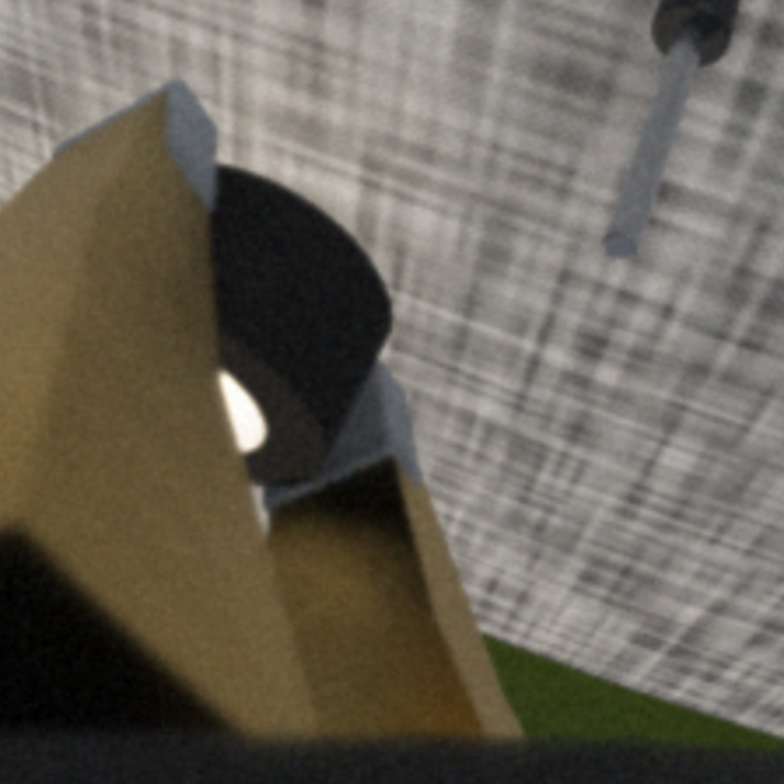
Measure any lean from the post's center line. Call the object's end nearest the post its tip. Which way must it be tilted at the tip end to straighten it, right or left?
right
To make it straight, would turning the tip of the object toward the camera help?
No
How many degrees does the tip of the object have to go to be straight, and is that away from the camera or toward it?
2°, away from the camera
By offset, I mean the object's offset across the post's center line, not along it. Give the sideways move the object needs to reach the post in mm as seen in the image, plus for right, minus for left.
+32 mm
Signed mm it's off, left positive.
32 mm
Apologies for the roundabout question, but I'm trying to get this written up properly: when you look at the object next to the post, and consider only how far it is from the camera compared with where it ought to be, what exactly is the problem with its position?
It's too far from the camera
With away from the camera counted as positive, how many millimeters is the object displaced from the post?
9 mm
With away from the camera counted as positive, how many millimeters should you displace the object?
-9 mm
